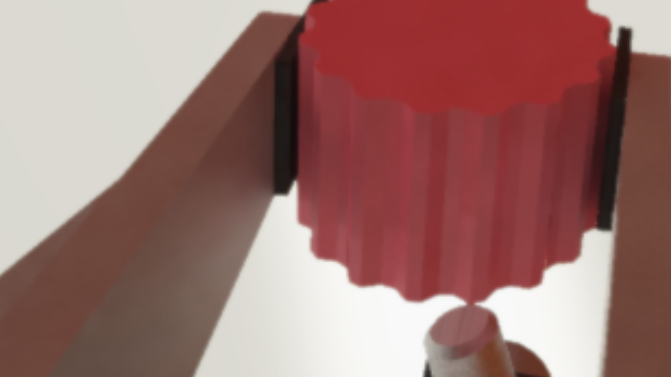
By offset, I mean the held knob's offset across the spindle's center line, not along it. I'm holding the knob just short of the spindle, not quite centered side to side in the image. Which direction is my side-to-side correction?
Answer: Leftward.

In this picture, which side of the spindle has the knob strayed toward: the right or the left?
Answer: It has strayed toward the right.

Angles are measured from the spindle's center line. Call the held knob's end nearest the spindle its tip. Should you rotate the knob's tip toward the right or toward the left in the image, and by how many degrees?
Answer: Toward the right, 16°

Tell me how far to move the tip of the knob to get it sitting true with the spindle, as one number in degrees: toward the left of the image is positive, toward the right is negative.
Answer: -16°

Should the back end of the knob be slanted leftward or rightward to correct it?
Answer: It should be slanted leftward.

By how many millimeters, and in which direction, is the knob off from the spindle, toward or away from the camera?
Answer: 1 mm away from the camera

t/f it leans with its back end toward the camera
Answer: true

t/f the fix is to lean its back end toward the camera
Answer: false
